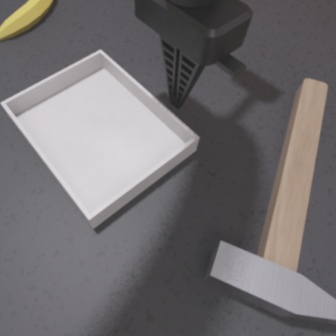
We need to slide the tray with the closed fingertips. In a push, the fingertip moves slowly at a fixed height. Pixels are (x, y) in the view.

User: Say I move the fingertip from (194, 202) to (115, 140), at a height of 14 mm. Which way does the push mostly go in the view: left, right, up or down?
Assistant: left

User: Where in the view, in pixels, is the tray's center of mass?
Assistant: (98, 129)

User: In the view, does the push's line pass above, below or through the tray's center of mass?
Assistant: Through it

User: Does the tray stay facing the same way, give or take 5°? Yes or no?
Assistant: Yes
